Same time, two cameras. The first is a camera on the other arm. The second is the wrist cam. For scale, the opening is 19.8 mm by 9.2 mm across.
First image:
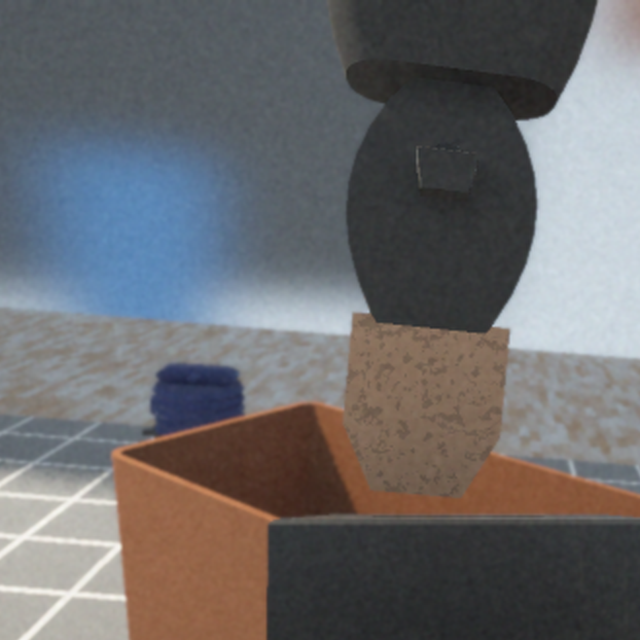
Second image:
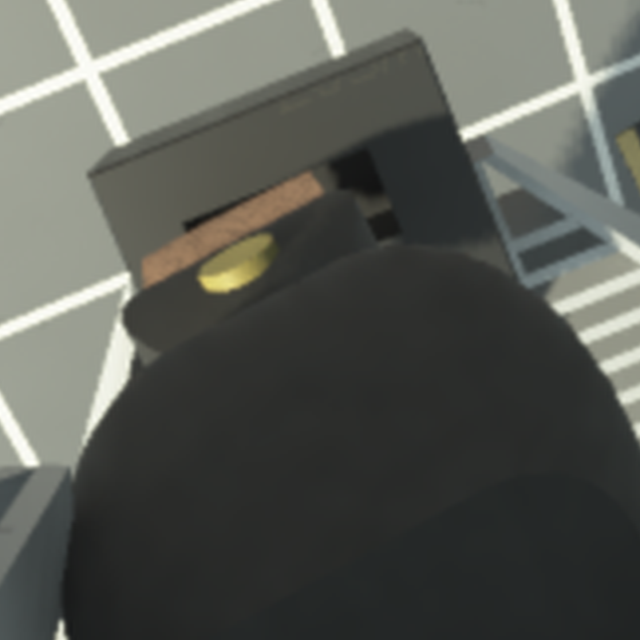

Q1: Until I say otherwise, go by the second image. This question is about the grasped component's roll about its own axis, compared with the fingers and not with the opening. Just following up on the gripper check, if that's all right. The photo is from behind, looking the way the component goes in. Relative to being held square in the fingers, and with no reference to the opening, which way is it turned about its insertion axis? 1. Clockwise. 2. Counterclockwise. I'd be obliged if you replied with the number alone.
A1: 2
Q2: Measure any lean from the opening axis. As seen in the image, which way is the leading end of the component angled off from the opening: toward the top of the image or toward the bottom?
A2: top
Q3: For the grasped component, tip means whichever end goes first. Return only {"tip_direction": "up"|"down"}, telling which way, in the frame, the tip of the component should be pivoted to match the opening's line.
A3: {"tip_direction": "down"}
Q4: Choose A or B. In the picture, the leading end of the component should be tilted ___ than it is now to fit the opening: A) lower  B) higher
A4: A
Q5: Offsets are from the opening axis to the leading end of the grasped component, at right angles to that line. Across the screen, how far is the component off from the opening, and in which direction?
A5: 5 mm to the left
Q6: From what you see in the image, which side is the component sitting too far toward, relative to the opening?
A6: The left
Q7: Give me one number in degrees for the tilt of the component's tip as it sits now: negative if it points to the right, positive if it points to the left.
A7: +7°
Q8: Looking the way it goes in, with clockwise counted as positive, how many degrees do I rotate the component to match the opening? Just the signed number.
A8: +5
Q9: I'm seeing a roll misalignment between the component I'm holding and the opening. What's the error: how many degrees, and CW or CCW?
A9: 5° CCW
